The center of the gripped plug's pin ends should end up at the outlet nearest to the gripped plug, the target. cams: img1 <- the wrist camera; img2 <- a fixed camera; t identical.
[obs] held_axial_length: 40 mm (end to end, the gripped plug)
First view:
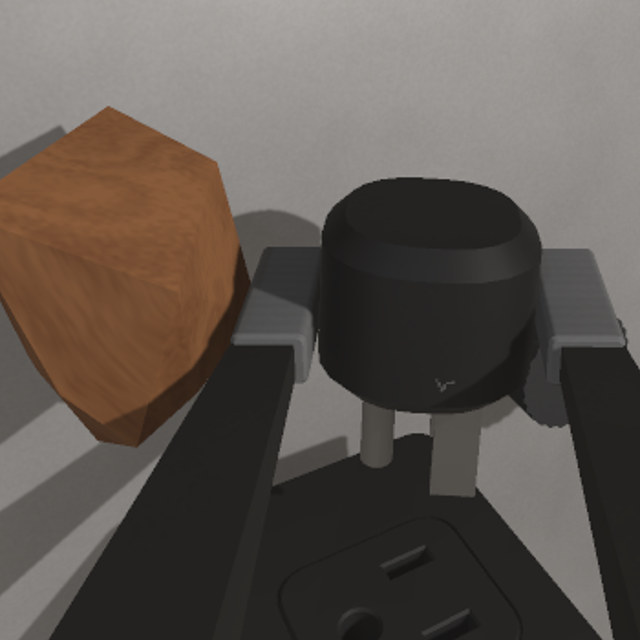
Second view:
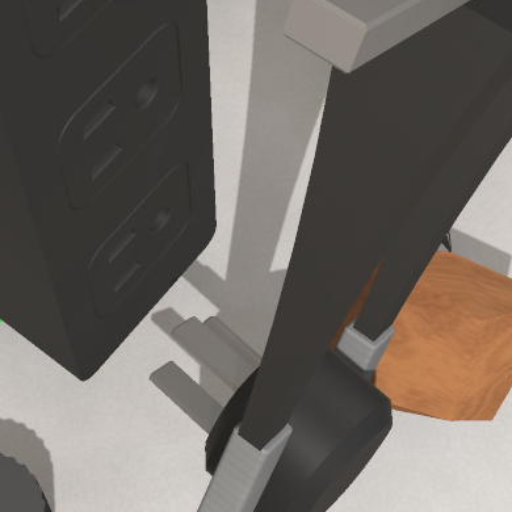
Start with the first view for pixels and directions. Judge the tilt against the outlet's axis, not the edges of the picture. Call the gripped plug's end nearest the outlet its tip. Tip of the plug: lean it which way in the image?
Right
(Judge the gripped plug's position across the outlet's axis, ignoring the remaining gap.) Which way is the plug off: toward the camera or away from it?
Away from the camera, 11 mm.
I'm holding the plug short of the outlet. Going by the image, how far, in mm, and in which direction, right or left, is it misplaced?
3 mm, right
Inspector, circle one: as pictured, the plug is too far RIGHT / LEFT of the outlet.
Right
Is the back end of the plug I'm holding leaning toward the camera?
No.
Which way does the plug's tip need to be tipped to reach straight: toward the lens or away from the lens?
Away from the lens, by 5°.
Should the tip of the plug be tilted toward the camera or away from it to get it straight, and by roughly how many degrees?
Away from the camera, 5°
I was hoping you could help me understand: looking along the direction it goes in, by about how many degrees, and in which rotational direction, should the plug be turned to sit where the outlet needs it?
30° counterclockwise
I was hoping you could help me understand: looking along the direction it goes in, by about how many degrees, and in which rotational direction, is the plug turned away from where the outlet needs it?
30° clockwise
